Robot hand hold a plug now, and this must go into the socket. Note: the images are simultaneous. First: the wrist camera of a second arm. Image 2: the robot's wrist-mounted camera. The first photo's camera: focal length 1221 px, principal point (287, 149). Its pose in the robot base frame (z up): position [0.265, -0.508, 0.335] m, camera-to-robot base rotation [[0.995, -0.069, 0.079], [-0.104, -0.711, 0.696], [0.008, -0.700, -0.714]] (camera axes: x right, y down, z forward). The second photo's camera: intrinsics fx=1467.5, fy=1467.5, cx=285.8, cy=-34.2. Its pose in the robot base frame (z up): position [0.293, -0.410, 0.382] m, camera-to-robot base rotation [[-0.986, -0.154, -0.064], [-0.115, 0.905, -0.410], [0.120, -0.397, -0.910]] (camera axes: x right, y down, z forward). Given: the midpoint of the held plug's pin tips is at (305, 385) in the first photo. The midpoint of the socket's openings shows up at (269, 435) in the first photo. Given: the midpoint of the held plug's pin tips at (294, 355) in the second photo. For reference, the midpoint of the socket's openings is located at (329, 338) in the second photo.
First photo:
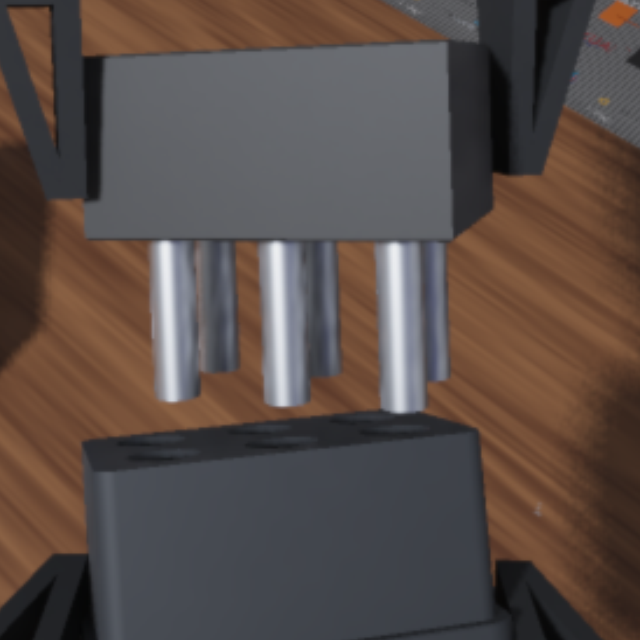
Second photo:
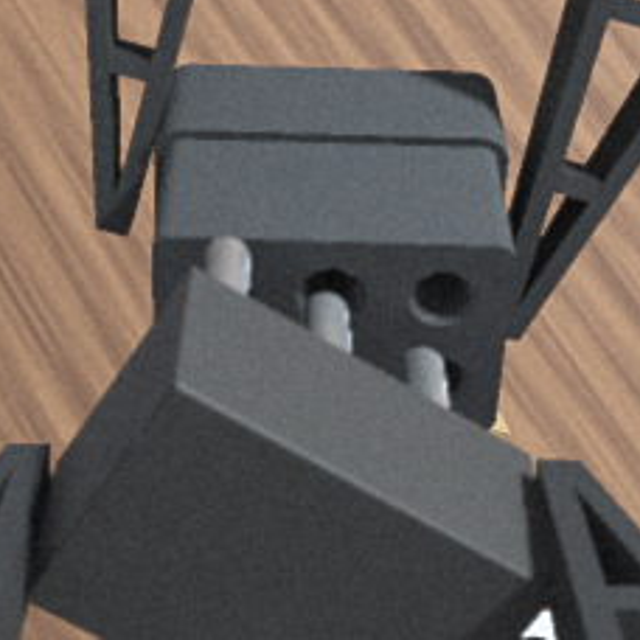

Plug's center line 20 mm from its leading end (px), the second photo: (292, 477)
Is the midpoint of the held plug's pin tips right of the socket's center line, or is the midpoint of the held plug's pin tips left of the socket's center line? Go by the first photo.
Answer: Right
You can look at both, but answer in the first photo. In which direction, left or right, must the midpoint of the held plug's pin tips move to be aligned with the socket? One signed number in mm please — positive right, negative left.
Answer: -4.2
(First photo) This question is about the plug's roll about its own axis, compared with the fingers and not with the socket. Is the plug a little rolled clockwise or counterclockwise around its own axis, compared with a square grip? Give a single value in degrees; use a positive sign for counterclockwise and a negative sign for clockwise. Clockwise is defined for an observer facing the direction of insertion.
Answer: -31
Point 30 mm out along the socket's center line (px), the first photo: (248, 155)
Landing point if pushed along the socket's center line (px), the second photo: (294, 322)
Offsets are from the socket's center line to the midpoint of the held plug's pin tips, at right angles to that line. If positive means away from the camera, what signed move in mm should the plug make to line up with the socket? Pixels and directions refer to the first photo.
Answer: +1.2 mm
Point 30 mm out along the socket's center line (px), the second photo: (333, 565)
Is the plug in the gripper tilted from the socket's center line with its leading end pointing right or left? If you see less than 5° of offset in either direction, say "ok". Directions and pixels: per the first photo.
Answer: ok
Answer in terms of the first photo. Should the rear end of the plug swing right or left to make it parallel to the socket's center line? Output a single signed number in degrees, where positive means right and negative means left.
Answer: -2
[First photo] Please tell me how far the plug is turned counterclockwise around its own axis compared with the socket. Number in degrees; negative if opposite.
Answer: -31
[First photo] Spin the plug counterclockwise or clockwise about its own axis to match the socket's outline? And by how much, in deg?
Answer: 31° counterclockwise
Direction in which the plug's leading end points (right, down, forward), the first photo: [0.04, 1.00, 0.06]
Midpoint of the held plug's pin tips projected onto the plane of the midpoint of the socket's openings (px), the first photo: (308, 434)
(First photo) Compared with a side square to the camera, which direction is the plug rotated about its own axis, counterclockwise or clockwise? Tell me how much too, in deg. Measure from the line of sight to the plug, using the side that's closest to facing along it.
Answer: 18° clockwise
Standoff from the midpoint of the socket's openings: 5.0 mm
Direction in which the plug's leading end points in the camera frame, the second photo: [0.01, -0.31, 0.95]
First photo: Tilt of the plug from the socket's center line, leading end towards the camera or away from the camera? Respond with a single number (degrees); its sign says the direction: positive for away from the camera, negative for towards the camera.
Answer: 9
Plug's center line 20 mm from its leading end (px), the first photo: (298, 197)
